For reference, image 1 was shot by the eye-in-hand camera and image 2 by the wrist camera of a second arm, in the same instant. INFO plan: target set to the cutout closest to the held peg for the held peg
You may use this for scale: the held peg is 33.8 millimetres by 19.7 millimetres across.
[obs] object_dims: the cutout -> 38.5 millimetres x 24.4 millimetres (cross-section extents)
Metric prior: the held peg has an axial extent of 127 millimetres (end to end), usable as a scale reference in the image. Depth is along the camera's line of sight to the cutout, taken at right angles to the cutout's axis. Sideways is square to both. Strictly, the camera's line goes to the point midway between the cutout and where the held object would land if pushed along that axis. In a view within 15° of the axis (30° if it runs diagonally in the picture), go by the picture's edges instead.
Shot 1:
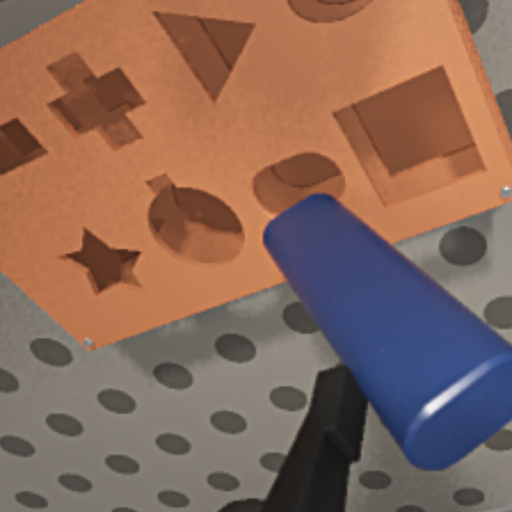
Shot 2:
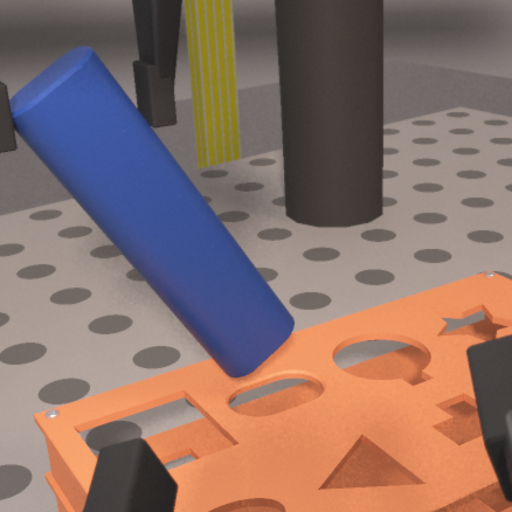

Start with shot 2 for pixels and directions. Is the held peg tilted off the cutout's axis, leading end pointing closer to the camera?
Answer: No
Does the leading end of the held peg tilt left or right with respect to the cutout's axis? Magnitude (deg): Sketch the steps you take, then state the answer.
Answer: Leading end at (260, 346)
50 mm back along its center line: (188, 256)
If it were straight, that would be at (253, 223)
The difference has a component of 65.8 px left
At about 2.83 px/mm, that's 65.8 / 2.83 = 23.3 mm
Its rear end leans asin(23.3 / 50) = 28° that way, so its leading end points right
Answer: 28 deg right
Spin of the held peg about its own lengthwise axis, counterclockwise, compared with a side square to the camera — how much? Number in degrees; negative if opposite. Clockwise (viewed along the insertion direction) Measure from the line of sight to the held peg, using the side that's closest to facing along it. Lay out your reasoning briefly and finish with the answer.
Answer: Across its leading end, its midline runs from (231, 374) to (289, 319)
Square to the camera, that would run from (228, 371) to (291, 321)
So it's rolled about 8° counterclockwise
Answer: 8
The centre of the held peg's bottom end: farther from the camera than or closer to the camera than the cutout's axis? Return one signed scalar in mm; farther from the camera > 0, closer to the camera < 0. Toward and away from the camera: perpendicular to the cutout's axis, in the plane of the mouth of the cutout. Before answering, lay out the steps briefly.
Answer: Shot 2: leading end at (260, 346), cutout at (276, 392)
Shot 1: leading end at (303, 226), cutout at (297, 188)
Let g be the gap along the axis, d the offset away from shot 2's camera, and s the offset to the right in shot 2
s ≈ -5.1 mm
In shot 2 it looks 17.7 mm out along the axis: 0.86 g + 0.51 d = 17.7
In shot 1 it looks 12.6 mm out along the axis: 0.53 g + 0.79 d + 0.32 s = 12.6
Solving: g = 16.4 mm, d = 7.0 mm
Answer: 7.0
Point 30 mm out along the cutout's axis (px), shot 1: (280, 228)
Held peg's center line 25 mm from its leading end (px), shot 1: (323, 248)
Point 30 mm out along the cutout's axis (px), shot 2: (272, 322)
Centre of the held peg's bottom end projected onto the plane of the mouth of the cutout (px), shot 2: (262, 383)
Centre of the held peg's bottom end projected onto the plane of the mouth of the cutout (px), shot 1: (311, 204)
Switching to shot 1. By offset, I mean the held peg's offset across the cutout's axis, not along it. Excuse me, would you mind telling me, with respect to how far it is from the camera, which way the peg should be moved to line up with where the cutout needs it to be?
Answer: Nearer the camera
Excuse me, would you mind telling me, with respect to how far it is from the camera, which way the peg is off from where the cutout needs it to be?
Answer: Too far from the camera
